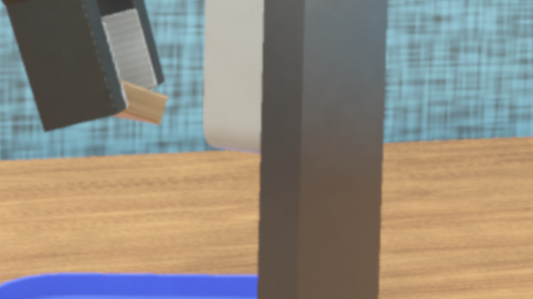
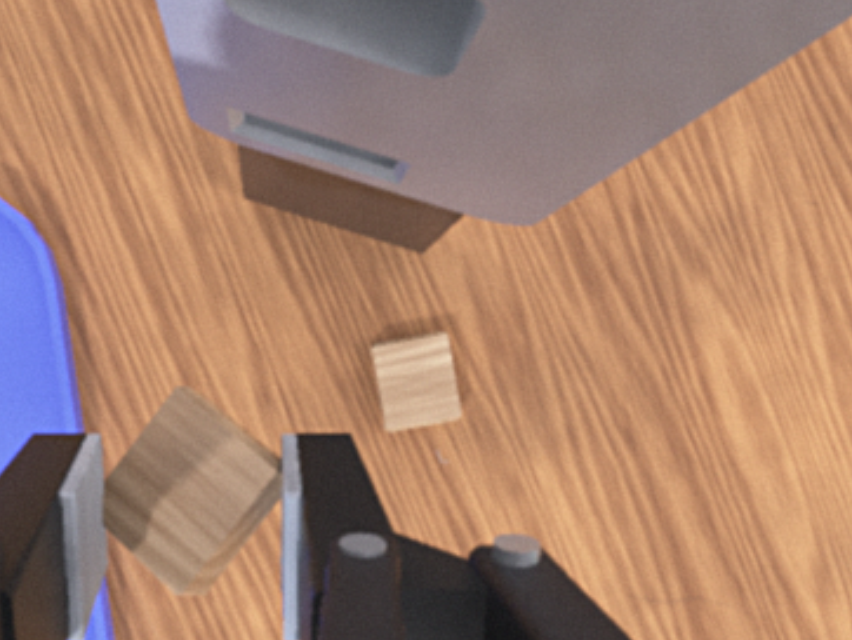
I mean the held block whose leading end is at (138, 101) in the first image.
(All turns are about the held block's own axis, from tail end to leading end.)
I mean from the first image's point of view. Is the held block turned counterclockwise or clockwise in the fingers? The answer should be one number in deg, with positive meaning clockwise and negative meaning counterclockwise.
26
